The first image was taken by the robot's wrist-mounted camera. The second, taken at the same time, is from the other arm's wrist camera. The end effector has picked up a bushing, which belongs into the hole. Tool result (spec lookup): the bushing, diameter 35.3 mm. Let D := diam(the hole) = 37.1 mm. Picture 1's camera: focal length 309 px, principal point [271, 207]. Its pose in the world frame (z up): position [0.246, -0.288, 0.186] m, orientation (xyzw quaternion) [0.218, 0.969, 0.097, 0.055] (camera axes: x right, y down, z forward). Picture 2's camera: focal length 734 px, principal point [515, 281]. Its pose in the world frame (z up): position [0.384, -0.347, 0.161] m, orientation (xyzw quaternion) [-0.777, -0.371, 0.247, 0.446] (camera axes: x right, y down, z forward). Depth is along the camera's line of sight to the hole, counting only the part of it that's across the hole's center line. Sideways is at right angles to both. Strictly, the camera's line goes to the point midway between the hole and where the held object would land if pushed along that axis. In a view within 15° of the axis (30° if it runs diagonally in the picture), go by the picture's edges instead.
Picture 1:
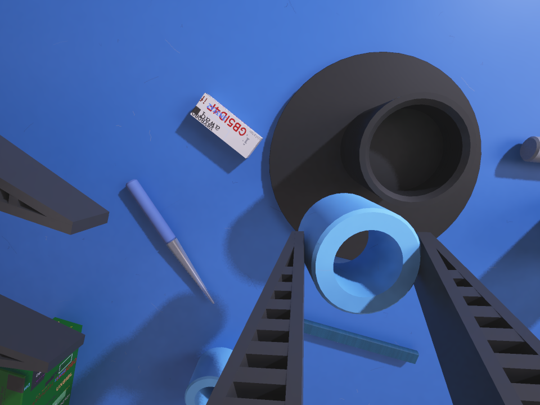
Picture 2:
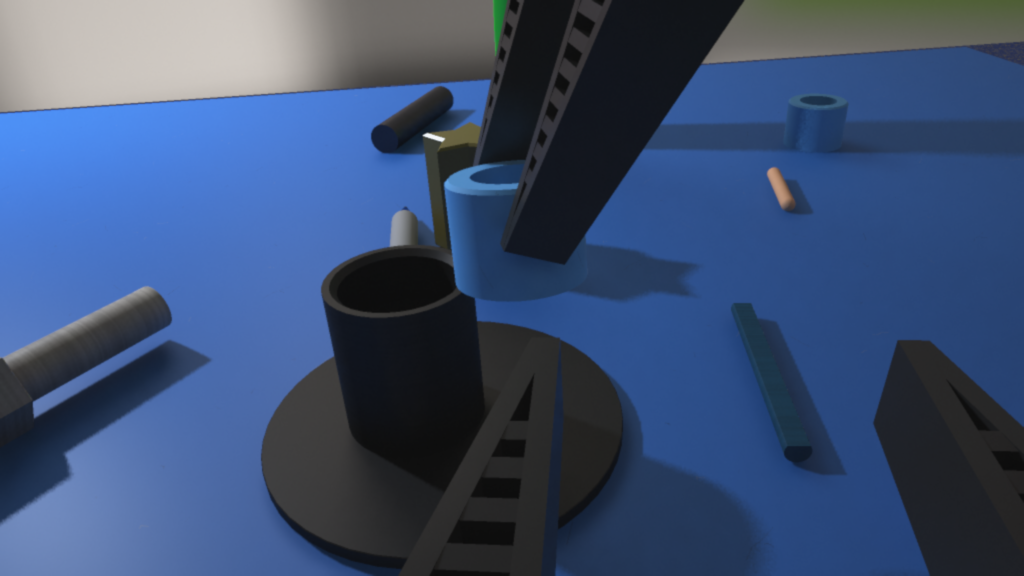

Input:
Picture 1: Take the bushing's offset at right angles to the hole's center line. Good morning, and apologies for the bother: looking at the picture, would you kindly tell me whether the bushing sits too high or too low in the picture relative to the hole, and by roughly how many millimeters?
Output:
Too low, by 44 mm
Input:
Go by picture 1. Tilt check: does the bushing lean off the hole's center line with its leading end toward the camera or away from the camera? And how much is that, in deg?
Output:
7 degrees toward
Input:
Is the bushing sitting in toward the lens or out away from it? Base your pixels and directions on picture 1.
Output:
in
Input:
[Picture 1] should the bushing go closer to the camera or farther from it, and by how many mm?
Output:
farther from the camera, 9 mm
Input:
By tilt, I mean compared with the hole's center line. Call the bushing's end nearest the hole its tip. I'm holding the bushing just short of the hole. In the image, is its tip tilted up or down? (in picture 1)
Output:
Down
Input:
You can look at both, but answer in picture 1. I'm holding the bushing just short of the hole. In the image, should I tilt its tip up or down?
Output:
Up
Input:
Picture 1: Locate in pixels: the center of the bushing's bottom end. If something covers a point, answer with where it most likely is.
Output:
[341, 237]
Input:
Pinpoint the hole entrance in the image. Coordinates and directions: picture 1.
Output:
[417, 152]
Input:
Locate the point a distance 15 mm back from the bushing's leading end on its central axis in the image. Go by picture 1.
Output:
[354, 250]
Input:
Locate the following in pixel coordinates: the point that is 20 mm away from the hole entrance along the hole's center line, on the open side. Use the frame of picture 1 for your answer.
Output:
[440, 154]
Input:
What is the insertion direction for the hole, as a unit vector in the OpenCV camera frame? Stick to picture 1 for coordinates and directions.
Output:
[0.06, -0.21, 0.98]
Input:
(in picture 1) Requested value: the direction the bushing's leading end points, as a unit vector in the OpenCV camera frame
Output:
[-0.08, -0.21, 0.97]
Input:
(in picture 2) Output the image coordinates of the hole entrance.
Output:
[397, 277]
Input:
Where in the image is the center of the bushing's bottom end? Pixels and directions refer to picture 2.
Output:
[521, 276]
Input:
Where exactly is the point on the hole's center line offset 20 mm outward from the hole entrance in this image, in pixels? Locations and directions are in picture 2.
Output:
[388, 217]
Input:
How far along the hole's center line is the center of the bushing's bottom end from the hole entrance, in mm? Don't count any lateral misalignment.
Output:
11 mm
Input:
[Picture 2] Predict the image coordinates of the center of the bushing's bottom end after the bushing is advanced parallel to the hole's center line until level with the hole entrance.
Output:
[523, 311]
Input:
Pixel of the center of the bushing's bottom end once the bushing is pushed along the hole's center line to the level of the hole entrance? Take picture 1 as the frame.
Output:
[337, 229]
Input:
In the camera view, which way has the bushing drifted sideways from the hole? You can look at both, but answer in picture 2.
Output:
To the right
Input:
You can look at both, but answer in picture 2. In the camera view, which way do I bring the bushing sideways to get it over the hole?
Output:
To the left
